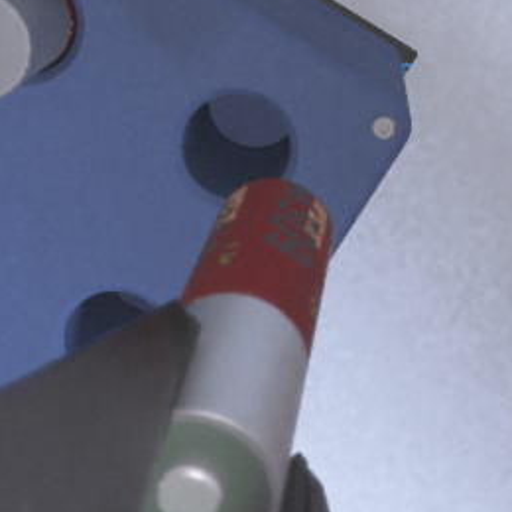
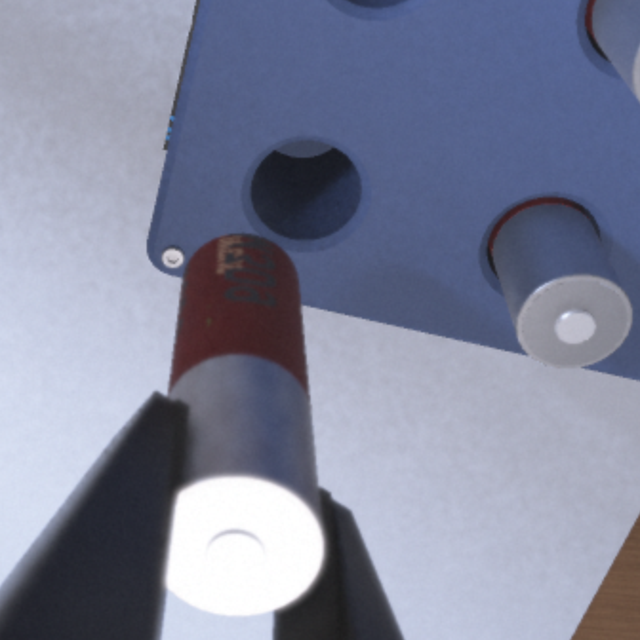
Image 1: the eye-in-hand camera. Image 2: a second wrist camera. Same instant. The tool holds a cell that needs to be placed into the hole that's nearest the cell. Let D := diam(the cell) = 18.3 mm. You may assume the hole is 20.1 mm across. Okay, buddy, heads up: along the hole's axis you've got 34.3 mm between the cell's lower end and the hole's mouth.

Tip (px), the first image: [274, 232]
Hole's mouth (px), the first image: [235, 149]
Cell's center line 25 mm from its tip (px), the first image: [250, 308]
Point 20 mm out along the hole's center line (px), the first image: [221, 181]
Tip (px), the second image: [240, 286]
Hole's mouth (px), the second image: [305, 195]
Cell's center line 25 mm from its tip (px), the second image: [238, 364]
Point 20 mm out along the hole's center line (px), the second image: [307, 248]
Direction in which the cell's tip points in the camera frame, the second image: [0.07, -0.46, 0.89]
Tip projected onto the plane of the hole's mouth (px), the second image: [247, 191]
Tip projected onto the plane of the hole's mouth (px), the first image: [288, 171]
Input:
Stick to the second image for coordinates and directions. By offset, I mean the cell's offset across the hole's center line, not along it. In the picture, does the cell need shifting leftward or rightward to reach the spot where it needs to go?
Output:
It needs shifting rightward.
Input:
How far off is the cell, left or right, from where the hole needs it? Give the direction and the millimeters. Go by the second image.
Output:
10.6 mm left
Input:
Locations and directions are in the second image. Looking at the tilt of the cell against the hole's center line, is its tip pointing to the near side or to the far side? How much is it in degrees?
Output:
Far side, 5°
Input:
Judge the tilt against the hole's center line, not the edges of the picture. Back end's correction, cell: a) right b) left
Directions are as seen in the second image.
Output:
b
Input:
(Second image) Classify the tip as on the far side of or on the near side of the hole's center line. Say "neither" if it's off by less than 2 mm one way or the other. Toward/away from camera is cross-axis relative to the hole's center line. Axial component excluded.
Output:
neither
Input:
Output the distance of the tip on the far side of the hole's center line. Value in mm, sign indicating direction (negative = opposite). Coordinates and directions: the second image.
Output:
-0.8
